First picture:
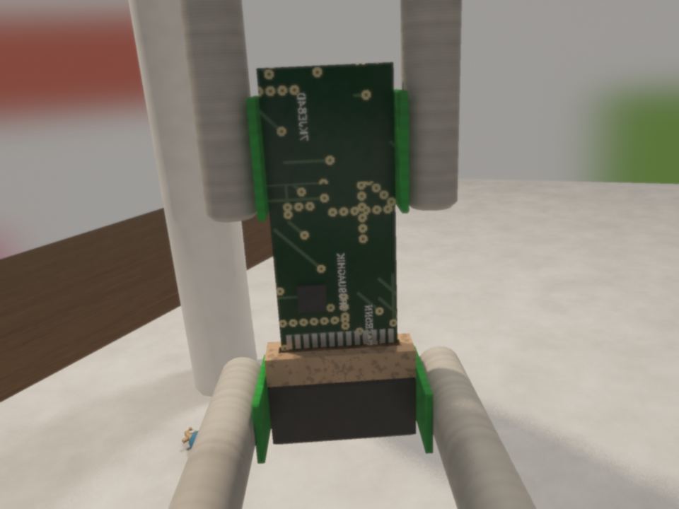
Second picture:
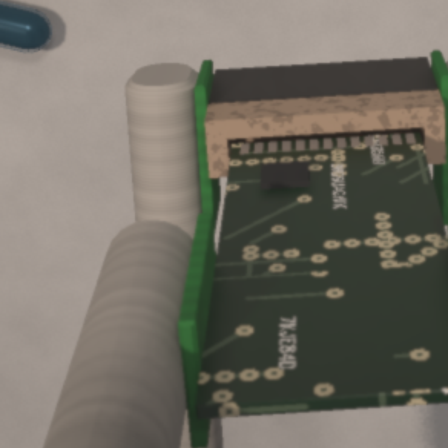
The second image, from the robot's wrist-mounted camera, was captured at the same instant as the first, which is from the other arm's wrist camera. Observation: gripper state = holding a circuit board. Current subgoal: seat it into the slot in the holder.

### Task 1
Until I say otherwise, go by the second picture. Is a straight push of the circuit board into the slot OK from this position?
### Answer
Yes. It's lined up and straight, so guide it straight in.

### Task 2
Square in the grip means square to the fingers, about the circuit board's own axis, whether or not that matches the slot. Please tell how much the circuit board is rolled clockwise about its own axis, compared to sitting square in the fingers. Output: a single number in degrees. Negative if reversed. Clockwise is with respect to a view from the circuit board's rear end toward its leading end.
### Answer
0
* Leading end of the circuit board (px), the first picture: [339, 345]
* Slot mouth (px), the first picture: [339, 346]
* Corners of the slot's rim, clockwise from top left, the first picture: [279, 347], [399, 339], [401, 345], [278, 353]
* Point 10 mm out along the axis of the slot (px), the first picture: [337, 307]
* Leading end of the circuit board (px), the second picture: [326, 142]
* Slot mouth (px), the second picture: [326, 142]
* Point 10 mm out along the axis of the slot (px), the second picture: [327, 170]
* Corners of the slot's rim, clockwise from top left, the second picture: [226, 139], [424, 126], [425, 146], [228, 158]
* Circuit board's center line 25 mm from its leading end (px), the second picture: [330, 220]
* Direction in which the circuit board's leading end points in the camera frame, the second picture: [-0.03, -0.27, 0.96]
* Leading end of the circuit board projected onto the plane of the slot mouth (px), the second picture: [326, 142]
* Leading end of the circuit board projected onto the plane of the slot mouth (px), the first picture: [339, 346]
